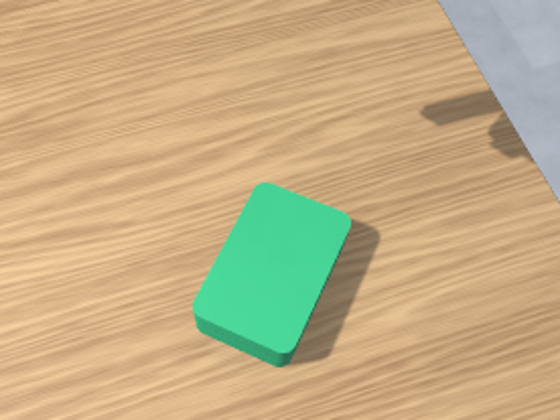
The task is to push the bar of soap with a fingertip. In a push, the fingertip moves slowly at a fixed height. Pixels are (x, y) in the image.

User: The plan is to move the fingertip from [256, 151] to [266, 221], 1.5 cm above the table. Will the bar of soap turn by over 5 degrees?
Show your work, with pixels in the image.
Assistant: In the image, it goes mostly down.
The center of mass is at [272, 273].
The push's line passes through the center of mass.
Pushing down, through the center of mass, slides it with almost no turn.
Answer: No.
